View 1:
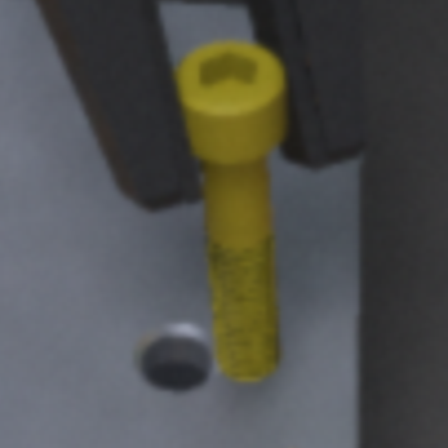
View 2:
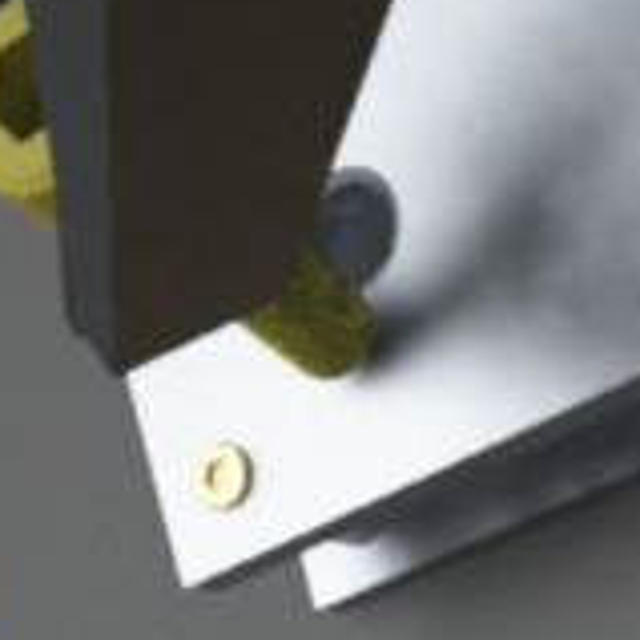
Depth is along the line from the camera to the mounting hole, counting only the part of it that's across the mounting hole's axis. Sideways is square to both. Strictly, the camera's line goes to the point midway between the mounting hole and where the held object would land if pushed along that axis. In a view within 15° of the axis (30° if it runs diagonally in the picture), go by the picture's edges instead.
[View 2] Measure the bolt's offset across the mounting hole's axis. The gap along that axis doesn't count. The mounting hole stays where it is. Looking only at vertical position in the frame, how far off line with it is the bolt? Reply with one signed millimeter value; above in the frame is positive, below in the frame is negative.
-5 mm
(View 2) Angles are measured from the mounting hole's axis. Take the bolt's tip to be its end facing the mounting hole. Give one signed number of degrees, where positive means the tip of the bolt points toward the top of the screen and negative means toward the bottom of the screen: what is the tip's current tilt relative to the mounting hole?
-7.4
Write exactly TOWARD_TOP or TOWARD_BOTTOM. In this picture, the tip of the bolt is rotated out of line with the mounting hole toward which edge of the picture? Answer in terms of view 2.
TOWARD_BOTTOM
